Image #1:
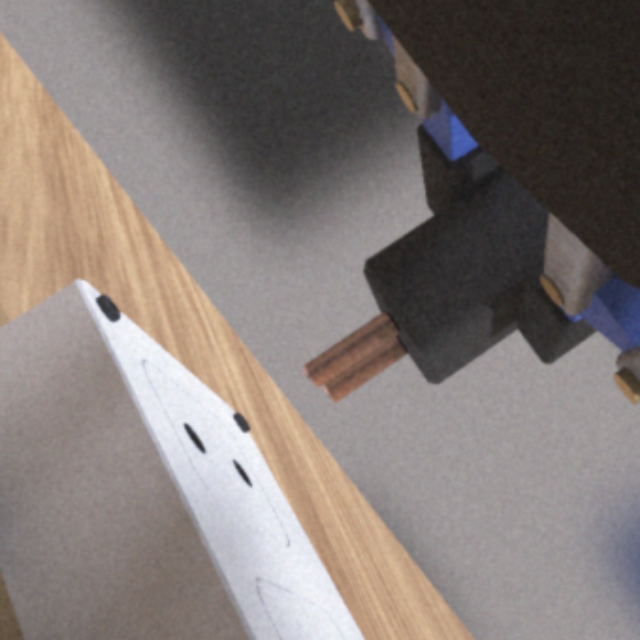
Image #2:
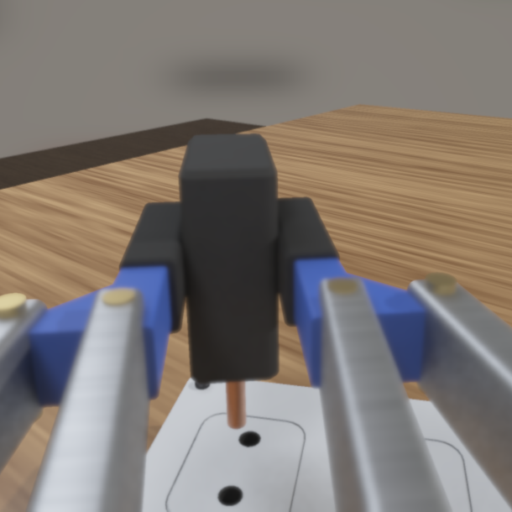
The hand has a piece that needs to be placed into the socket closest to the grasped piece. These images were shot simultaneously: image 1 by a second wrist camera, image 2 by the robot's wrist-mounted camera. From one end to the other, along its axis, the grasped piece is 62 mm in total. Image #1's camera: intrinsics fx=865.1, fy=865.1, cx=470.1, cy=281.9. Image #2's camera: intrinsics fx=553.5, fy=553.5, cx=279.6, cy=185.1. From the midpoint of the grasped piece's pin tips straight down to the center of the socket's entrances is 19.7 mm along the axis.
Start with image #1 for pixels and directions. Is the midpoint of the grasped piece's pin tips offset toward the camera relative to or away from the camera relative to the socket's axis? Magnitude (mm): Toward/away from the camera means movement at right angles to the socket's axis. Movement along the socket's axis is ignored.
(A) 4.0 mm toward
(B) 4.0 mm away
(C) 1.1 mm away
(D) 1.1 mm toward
C

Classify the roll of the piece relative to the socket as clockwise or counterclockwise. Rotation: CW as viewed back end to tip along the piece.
counterclockwise
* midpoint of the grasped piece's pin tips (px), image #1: (318, 386)
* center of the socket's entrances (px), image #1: (220, 456)
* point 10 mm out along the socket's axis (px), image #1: (271, 421)
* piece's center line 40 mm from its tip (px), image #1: (508, 257)
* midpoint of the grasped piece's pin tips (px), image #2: (235, 397)
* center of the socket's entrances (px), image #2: (240, 465)
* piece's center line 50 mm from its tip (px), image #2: (229, 204)
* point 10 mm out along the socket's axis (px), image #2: (239, 432)
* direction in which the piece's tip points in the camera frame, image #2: [0.01, 0.96, 0.29]
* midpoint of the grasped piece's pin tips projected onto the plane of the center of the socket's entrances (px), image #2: (238, 462)
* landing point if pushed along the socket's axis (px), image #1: (220, 454)

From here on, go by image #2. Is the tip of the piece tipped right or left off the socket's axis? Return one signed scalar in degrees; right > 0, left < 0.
0
